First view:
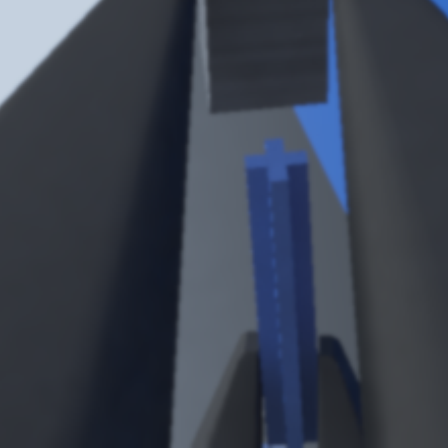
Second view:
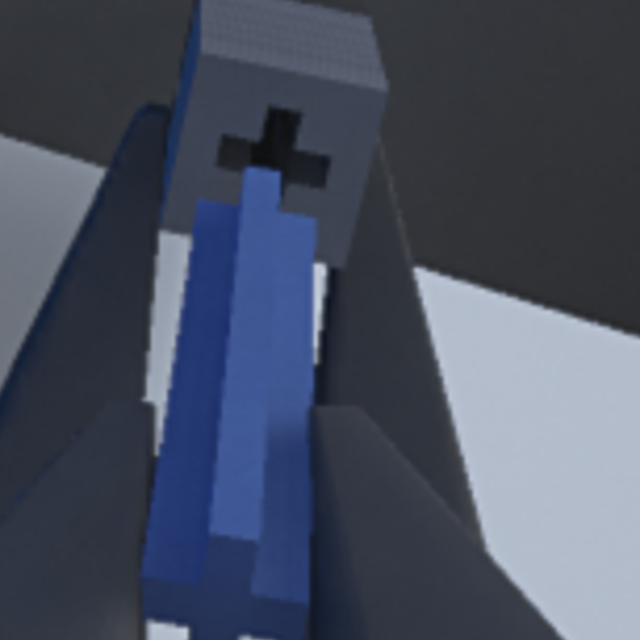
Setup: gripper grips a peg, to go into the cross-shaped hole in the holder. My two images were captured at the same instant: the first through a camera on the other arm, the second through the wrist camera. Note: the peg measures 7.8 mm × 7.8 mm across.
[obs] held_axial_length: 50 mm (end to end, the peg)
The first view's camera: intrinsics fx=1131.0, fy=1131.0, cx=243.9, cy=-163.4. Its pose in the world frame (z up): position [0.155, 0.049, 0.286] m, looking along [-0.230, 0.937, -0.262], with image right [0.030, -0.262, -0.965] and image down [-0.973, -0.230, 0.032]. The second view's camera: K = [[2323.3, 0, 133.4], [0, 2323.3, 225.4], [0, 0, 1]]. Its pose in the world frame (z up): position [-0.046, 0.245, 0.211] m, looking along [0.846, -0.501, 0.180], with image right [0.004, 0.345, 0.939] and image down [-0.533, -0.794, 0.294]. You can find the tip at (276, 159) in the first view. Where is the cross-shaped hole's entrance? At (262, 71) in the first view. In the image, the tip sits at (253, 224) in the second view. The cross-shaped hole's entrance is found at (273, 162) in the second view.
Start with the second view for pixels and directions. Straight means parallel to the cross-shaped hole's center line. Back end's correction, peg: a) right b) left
a
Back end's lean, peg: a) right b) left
b
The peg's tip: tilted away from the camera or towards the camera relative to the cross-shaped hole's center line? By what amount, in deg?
Towards, 2.1 deg
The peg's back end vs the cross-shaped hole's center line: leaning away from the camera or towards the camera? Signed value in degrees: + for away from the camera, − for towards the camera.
+2.1
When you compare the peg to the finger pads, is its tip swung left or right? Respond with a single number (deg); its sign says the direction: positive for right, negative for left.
+1.9
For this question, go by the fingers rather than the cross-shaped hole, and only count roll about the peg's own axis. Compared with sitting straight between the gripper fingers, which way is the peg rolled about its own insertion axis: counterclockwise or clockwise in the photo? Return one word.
clockwise
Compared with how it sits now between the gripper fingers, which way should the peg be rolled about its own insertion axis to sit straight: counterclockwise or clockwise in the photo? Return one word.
counterclockwise
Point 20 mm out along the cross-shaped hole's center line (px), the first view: (264, 196)
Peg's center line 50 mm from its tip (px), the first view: (293, 435)
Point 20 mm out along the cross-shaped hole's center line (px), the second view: (279, 253)
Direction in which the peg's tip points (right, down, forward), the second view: [0.08, -0.35, 0.93]
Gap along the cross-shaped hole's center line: 13.6 mm
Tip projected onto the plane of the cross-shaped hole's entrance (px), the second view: (251, 164)
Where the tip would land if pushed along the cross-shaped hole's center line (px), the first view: (274, 72)
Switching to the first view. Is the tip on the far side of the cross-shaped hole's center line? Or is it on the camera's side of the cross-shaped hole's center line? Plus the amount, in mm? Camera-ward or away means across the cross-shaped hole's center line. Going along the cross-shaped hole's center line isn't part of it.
Camera's side, 0.3 mm
